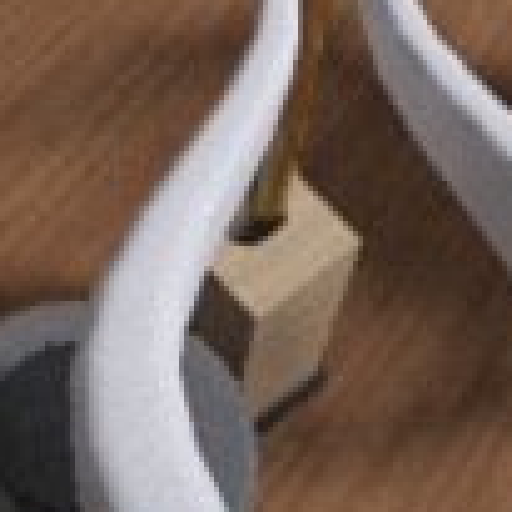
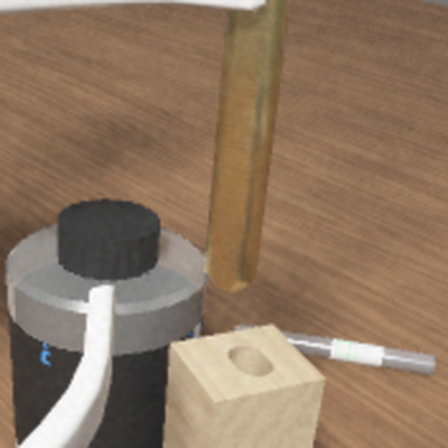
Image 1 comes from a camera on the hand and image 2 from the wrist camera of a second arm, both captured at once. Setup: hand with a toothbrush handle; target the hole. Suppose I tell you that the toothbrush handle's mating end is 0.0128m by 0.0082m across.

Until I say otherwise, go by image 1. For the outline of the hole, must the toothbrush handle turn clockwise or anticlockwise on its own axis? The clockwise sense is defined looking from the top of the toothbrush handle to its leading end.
clockwise

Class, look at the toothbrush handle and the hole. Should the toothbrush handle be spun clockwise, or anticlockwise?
clockwise

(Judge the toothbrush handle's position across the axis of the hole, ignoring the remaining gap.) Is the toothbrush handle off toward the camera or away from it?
toward

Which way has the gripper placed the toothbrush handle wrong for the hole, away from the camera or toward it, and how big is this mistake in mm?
Toward the camera, 7.5 mm.

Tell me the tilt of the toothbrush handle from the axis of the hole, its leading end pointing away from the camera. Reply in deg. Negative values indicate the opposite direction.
0
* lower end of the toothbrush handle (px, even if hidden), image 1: (264, 198)
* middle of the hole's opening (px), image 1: (255, 219)
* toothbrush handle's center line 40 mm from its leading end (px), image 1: (292, 49)
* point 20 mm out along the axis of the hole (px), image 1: (267, 159)
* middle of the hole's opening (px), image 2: (250, 360)
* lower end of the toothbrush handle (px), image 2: (228, 285)
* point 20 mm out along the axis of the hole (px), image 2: (259, 290)
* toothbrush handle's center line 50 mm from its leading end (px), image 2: (251, 74)
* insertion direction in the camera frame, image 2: [-0.05, 0.85, 0.52]
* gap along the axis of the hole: 19.5 mm
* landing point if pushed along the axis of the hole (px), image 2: (221, 353)
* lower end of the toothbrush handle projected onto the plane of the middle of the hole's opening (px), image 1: (253, 254)
